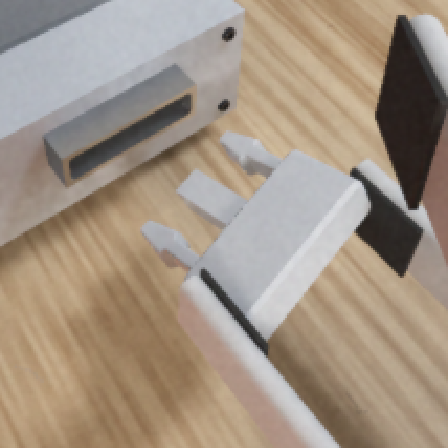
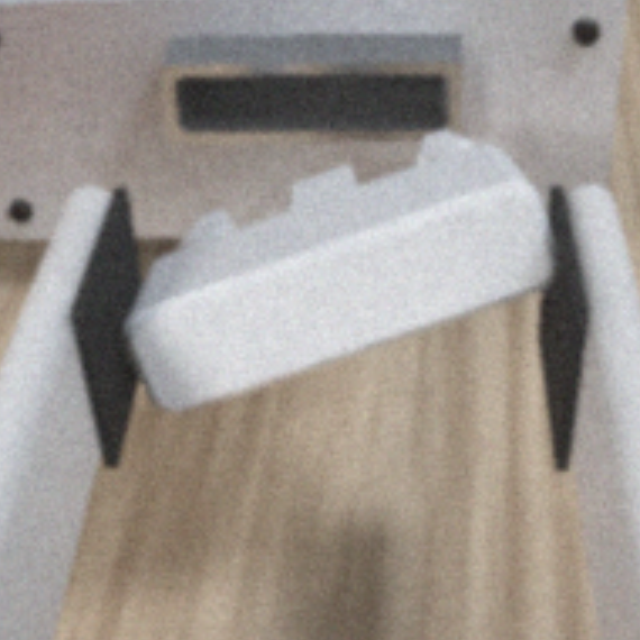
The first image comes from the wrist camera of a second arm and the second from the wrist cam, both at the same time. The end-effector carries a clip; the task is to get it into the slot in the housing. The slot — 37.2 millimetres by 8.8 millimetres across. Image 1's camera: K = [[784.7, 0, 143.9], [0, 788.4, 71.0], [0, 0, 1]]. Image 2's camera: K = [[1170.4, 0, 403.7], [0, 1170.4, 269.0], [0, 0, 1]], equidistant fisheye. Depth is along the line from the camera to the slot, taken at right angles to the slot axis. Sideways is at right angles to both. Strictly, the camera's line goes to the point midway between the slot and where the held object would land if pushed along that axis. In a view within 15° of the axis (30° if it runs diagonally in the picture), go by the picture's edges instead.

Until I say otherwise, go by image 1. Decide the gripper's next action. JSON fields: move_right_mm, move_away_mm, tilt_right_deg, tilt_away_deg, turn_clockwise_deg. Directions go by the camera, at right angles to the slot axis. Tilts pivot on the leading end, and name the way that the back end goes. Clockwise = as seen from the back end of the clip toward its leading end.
{"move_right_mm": -2.2, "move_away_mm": -4.4, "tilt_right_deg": -11, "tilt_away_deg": 17, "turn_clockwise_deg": 18}

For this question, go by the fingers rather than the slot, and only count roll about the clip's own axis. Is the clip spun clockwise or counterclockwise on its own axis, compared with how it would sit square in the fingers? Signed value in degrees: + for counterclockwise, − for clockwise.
19
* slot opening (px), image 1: (132, 135)
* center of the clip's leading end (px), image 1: (191, 188)
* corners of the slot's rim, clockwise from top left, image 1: (68, 160), (191, 91), (191, 113), (71, 181)
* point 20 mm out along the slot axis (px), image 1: (180, 189)
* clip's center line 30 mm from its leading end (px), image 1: (279, 245)
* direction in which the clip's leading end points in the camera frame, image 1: [-0.59, -0.29, 0.75]
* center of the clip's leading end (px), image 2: (332, 203)
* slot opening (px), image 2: (311, 103)
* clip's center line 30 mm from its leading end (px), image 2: (338, 275)
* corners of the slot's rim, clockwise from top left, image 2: (172, 76), (450, 74), (449, 131), (179, 133)
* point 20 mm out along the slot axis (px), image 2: (300, 182)
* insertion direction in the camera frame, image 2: [0.00, -0.59, 0.81]
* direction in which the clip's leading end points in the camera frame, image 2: [-0.08, -0.29, 0.95]
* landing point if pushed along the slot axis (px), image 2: (340, 124)
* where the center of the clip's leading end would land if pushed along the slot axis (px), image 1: (145, 136)

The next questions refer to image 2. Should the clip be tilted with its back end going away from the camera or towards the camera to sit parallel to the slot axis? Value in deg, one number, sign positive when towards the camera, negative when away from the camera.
-20

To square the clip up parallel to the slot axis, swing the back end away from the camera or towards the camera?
away

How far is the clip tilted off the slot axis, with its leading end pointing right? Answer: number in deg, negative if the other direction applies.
-2

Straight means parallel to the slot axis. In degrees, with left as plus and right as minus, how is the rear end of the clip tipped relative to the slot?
-2°
